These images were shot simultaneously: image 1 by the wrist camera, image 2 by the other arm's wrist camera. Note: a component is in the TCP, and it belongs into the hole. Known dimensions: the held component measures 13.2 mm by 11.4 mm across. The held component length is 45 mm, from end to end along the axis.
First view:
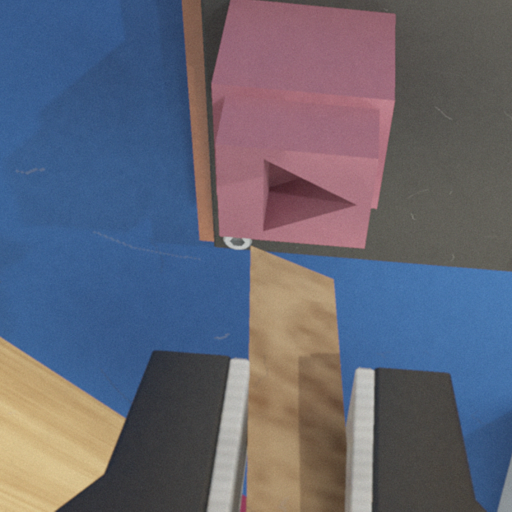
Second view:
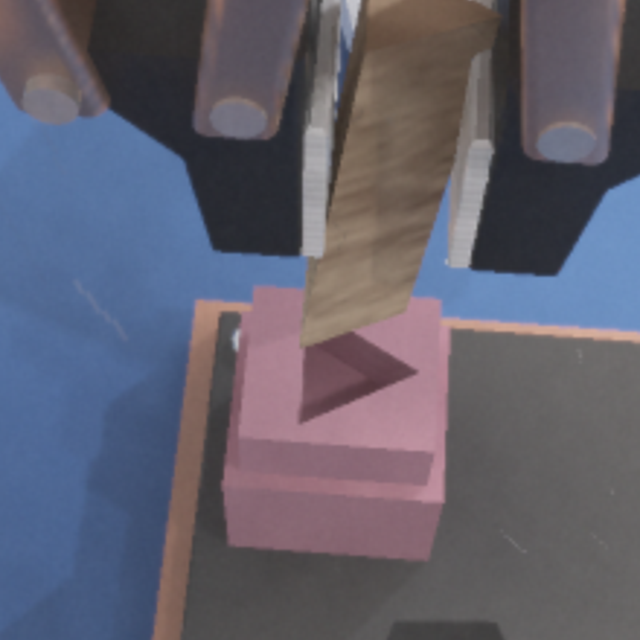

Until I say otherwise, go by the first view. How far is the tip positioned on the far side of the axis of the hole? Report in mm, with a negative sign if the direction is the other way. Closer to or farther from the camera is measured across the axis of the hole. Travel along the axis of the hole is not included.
-0.1
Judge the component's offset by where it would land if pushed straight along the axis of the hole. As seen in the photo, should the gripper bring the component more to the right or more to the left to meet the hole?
It should bring it more to the right.
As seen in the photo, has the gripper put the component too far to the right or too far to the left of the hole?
It has put it too far to the left.
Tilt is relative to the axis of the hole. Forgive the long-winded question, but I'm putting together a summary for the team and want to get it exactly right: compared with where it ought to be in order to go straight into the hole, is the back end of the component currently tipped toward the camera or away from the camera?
Toward
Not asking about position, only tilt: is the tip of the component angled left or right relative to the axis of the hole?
Left
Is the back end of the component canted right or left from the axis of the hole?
Right
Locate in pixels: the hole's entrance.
(294, 199)
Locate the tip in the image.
(278, 279)
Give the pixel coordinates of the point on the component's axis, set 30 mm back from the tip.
(281, 481)
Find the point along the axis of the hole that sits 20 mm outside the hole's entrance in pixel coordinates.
(282, 311)
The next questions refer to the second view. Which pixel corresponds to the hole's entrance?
(342, 366)
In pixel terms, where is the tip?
(337, 303)
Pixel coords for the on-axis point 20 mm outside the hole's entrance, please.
(348, 282)
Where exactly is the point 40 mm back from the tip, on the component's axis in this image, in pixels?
(403, 43)
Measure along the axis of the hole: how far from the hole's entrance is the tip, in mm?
14.9 mm
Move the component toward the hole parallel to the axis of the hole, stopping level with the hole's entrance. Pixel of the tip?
(333, 364)
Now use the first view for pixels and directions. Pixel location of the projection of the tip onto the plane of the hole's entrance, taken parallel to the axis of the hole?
(288, 198)
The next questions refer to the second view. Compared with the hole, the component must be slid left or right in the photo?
Right
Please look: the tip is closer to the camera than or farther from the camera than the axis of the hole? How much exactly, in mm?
Farther, 0.2 mm
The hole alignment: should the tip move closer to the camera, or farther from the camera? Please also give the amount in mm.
Closer, 0.2 mm
